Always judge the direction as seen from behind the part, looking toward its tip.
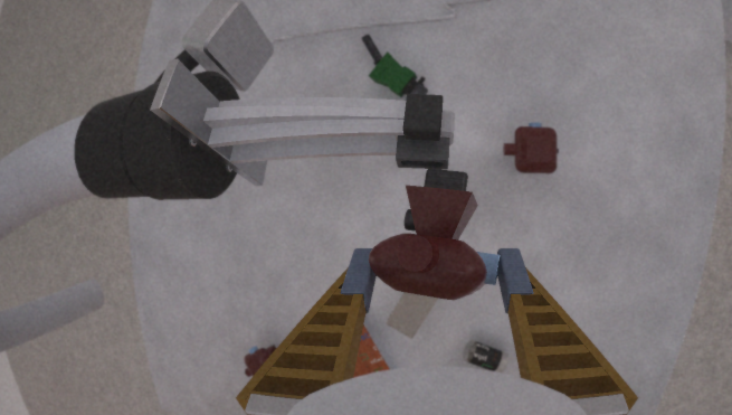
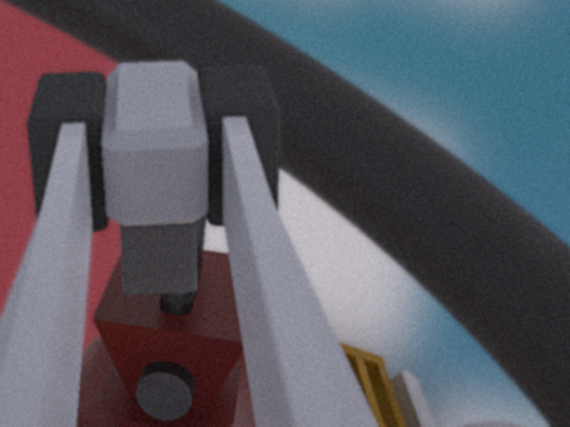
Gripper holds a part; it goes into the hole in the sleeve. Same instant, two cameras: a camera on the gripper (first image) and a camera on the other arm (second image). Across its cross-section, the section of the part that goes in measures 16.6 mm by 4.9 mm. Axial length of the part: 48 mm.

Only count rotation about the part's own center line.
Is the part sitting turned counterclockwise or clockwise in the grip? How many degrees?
counterclockwise, 12°

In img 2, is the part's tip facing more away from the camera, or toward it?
toward
